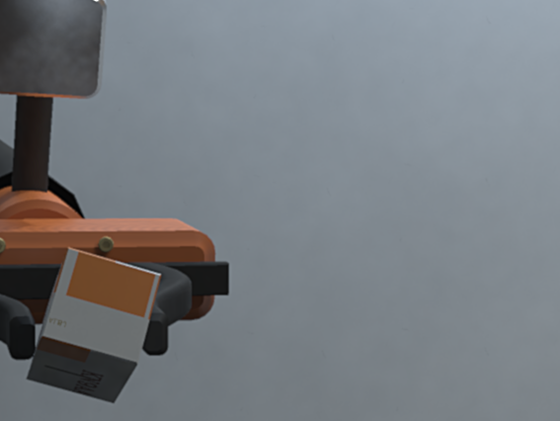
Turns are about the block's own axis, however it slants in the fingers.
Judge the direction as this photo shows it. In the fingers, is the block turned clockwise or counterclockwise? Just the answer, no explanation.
Clockwise

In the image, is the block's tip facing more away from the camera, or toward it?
Toward

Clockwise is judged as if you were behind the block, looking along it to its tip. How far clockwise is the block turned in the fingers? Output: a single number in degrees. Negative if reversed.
-18

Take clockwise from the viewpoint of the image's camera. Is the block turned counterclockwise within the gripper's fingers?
No

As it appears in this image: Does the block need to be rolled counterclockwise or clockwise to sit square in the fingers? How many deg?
Counterclockwise, 18°
